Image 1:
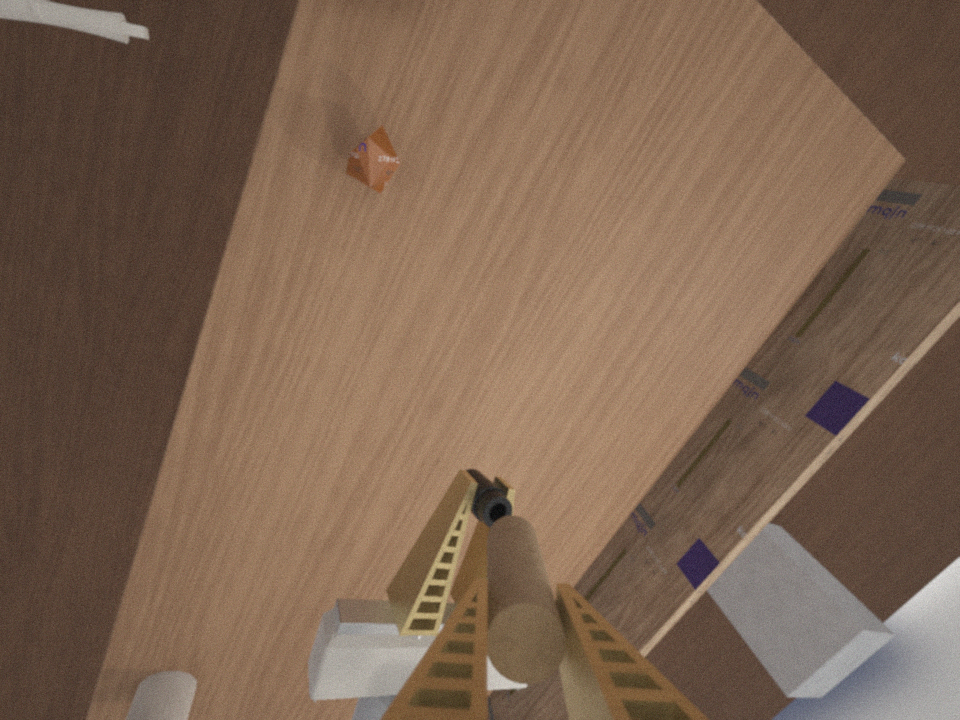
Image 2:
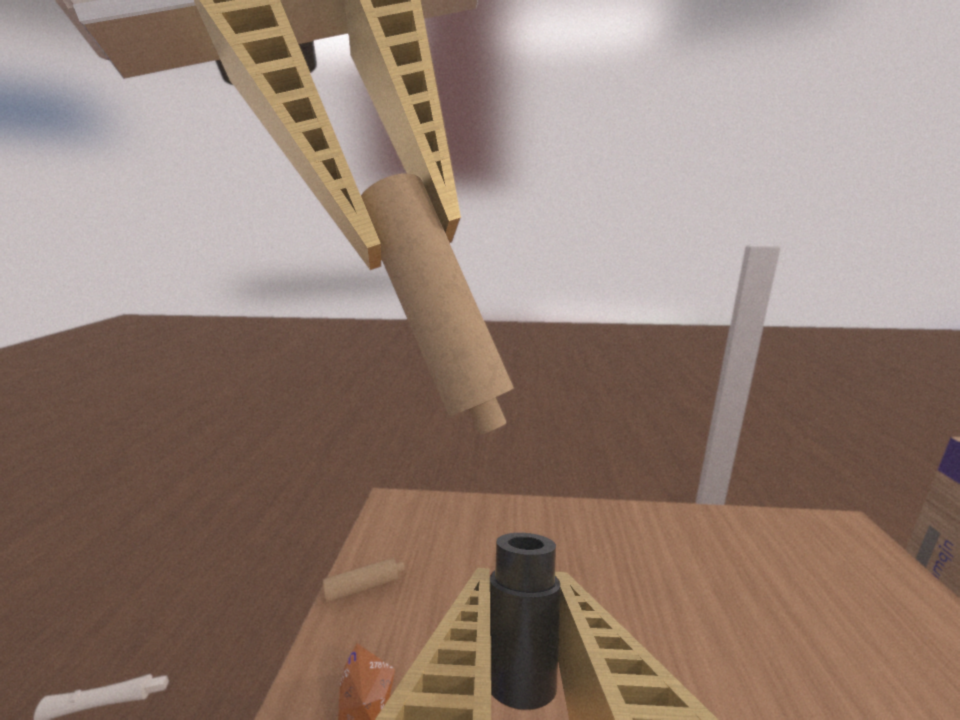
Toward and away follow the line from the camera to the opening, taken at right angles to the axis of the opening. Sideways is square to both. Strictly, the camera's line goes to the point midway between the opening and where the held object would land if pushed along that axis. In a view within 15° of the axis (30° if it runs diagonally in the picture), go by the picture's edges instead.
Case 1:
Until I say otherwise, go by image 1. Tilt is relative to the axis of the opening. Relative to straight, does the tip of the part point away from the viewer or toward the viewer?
away

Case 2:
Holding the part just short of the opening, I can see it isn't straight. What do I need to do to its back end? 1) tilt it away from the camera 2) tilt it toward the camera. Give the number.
1

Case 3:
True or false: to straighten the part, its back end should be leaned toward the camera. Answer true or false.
false

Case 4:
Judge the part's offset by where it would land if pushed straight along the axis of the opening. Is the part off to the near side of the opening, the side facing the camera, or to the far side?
near

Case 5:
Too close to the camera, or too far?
Too close.
